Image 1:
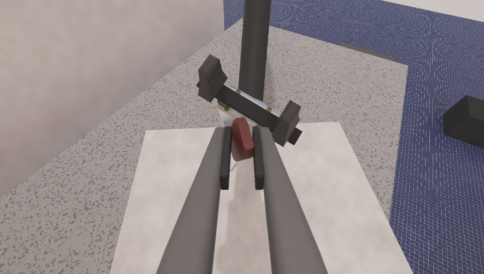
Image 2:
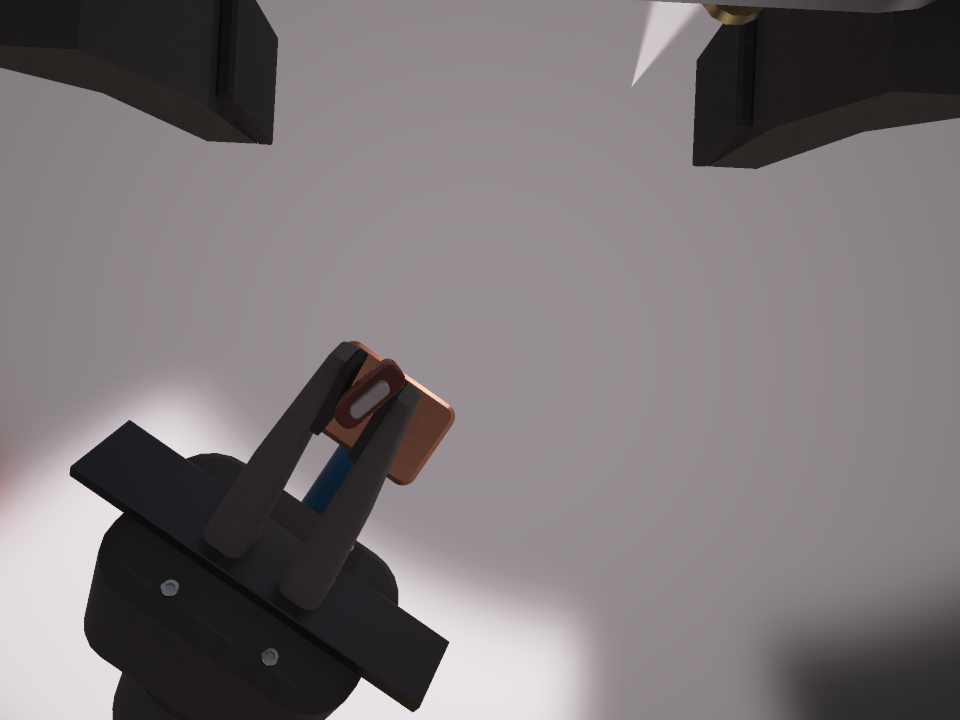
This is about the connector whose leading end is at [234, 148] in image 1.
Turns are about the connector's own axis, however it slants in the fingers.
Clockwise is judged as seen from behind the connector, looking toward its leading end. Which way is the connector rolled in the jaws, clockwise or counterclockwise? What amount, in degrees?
Counterclockwise, 14°
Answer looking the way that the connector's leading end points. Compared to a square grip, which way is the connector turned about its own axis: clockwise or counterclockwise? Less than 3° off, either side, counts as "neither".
Counterclockwise
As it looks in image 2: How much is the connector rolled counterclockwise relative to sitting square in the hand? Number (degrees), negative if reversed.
-14
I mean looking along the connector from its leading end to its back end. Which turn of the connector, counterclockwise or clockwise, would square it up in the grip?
Counterclockwise
